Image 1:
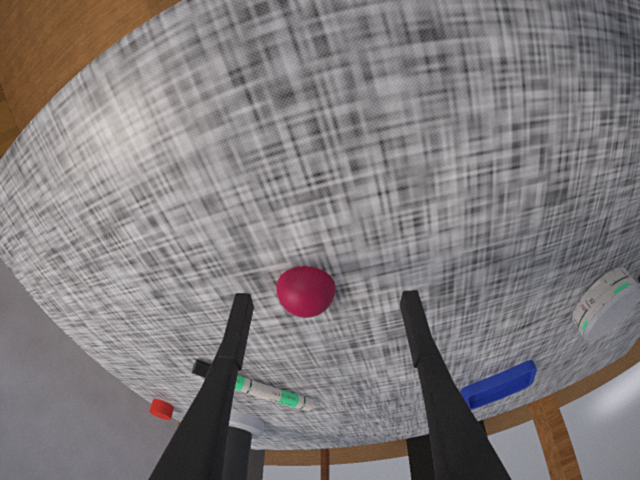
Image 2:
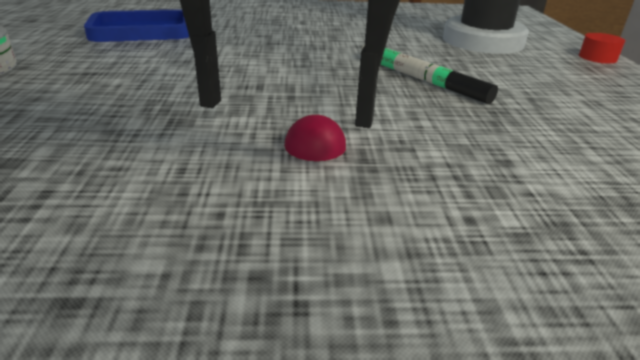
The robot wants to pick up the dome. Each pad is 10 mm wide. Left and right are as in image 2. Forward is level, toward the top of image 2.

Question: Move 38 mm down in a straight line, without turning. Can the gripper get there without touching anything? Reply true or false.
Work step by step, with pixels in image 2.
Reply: Path of the gripper's tip: (285, 113) to (285, 168)
Height above the table: 31 mm to -7 mm
After 31 mm, a finger hits the table at (213, 143).
Answer: false
